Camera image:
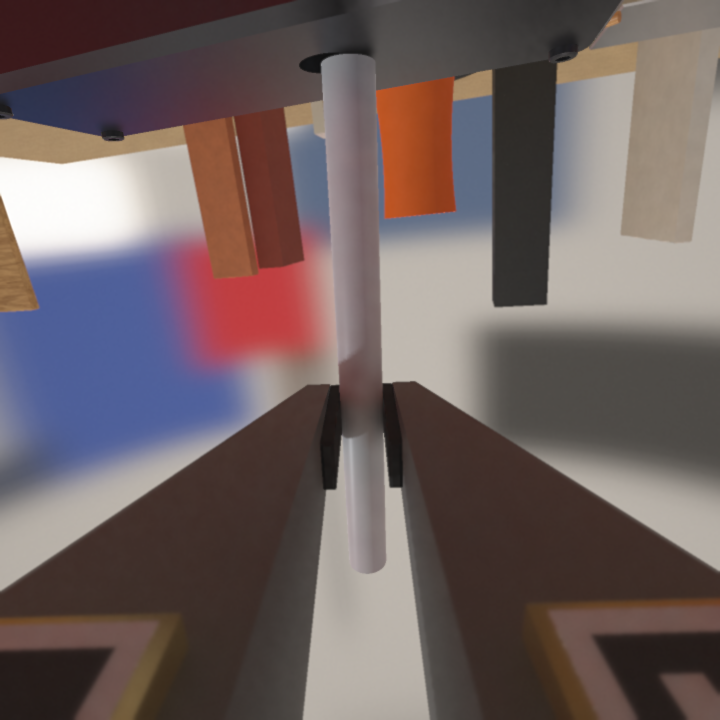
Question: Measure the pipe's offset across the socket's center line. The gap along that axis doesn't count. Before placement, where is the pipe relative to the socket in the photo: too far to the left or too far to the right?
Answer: It's too far to the right.

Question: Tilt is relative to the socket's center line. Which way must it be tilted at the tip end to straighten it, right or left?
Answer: left
